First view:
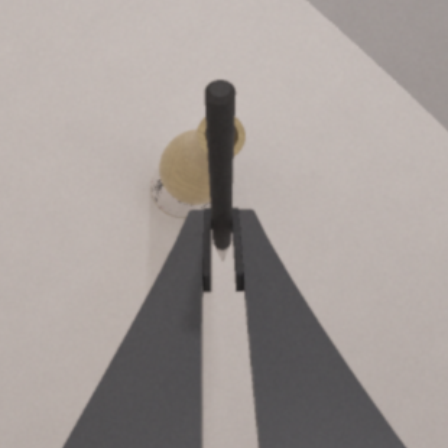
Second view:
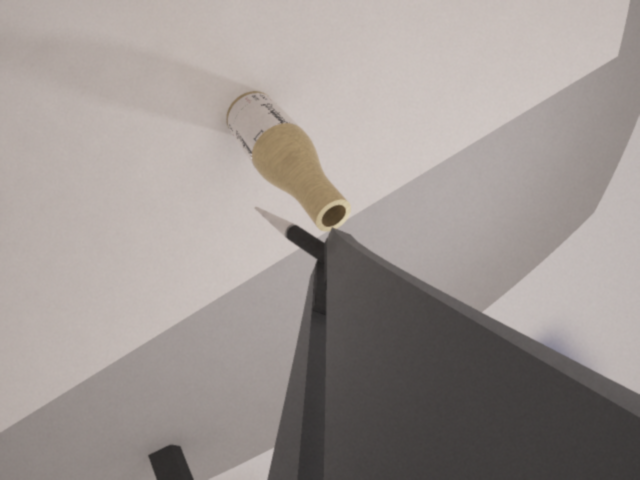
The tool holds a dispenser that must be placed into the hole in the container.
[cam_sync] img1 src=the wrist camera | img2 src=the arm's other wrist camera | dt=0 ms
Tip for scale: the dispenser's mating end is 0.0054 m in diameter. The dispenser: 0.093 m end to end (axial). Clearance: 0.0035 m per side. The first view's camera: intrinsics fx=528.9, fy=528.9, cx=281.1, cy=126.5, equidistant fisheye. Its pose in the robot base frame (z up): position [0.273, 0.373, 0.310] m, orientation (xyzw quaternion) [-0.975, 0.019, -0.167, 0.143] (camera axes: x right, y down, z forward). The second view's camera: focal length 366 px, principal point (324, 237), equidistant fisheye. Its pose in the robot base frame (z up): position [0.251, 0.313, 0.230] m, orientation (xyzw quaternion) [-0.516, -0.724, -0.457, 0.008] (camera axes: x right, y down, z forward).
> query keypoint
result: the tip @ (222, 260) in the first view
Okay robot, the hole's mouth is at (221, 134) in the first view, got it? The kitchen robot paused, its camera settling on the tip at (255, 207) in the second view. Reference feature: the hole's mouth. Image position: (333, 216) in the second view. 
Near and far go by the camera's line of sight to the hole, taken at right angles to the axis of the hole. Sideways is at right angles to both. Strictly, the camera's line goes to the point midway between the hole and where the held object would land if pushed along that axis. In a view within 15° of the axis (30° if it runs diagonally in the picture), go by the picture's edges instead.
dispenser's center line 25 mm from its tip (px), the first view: (222, 232)
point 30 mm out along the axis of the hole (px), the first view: (242, 108)
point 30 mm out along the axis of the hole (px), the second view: (371, 263)
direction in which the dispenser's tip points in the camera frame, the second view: [-0.75, -0.48, 0.45]
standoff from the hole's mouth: 7 mm
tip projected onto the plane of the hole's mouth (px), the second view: (249, 196)
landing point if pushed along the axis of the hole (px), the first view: (218, 260)
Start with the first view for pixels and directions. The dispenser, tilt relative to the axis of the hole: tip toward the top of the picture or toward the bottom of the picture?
down
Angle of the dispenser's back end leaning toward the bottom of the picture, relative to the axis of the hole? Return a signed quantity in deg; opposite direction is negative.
-15
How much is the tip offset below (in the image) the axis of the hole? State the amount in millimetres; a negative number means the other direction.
45
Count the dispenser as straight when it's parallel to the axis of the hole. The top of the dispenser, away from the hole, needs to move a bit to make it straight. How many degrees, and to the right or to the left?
13° to the right
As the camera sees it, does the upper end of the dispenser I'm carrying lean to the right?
No
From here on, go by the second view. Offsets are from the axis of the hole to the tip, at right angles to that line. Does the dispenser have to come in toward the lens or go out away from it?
out
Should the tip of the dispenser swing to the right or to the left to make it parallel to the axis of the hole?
right
